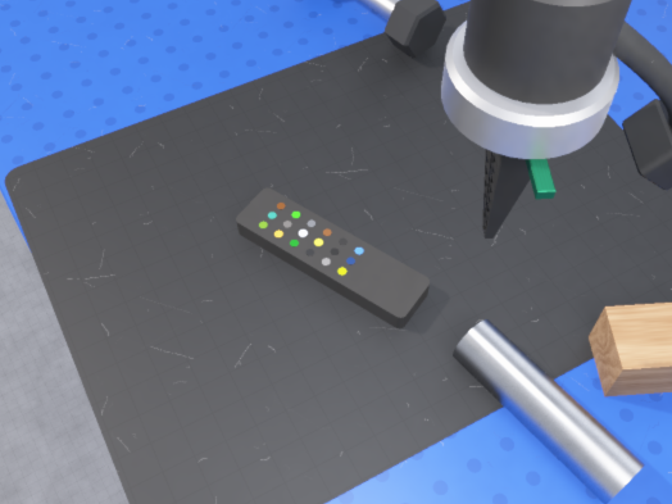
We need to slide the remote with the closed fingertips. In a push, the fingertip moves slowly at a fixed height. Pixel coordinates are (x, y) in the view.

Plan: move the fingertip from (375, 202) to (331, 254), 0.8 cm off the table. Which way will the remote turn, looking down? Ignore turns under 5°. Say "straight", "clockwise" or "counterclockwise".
straight
